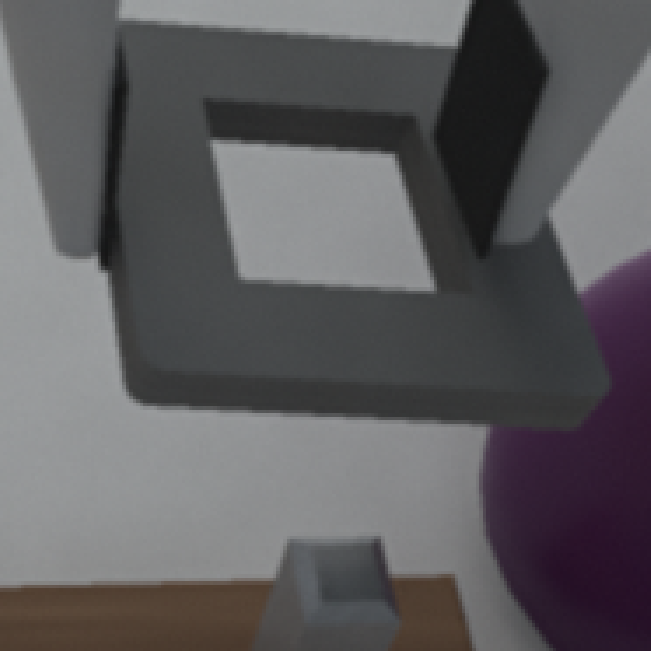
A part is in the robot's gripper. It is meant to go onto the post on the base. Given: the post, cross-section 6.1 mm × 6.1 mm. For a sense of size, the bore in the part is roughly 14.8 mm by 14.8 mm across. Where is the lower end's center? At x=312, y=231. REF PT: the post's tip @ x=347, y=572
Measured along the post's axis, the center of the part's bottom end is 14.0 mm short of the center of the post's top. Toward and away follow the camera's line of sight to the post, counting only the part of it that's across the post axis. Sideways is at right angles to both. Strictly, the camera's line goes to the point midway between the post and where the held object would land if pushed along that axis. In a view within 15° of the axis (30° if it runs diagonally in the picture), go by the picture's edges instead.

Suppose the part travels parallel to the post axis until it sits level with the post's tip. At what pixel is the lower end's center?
x=279, y=351

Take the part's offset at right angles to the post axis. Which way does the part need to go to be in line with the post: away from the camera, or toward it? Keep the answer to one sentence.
It needs to go toward the camera.

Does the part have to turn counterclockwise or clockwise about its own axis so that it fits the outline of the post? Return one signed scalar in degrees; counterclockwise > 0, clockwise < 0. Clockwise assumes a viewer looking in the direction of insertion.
0

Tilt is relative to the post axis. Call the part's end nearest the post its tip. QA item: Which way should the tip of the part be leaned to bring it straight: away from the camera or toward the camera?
The tip should be leaned 4° away from the camera.

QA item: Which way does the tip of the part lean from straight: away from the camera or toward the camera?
The tip leans 4° toward the camera.

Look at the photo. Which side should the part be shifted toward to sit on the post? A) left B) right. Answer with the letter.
B

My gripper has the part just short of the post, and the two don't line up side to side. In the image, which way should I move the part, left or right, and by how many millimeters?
Right, 9 mm

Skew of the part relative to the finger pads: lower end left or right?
Left

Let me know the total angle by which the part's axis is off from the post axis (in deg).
9
